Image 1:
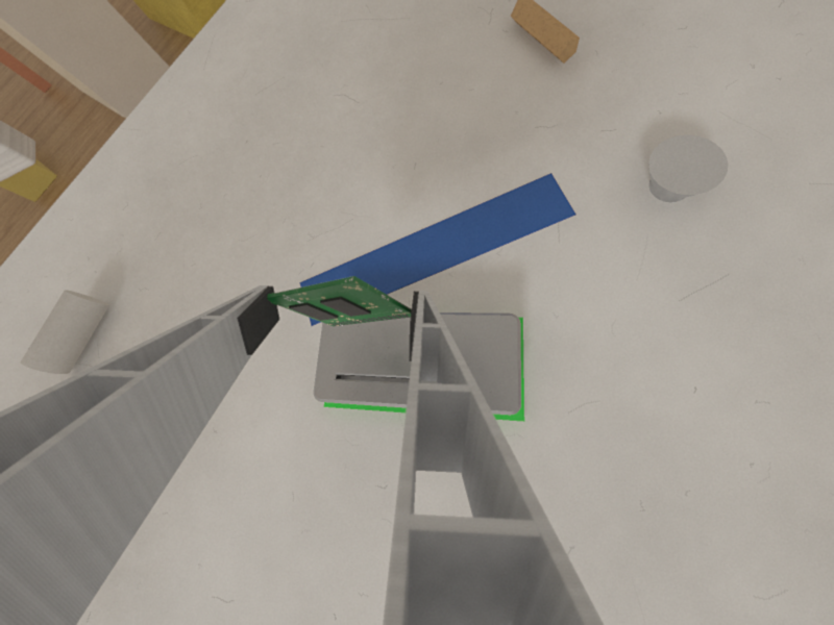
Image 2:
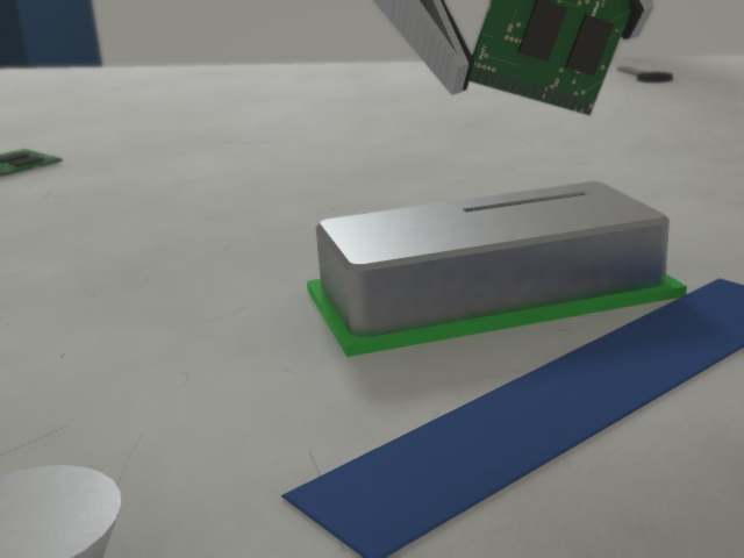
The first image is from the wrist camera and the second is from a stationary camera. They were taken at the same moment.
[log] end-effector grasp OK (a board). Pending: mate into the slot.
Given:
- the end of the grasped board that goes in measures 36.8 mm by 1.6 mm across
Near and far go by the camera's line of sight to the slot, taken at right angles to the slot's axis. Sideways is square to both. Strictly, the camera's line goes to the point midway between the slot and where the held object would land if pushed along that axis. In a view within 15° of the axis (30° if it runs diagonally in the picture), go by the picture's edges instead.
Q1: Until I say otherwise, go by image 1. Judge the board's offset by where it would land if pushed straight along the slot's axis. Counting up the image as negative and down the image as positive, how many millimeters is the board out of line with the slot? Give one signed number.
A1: -20 mm

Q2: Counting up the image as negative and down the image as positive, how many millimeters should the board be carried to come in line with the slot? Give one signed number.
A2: +20 mm

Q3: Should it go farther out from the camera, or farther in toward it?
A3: Farther out from the camera, 1 mm.

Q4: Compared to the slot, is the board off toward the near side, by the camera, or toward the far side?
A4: Toward the near side, 1 mm.

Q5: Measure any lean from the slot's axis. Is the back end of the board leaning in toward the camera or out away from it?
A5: away
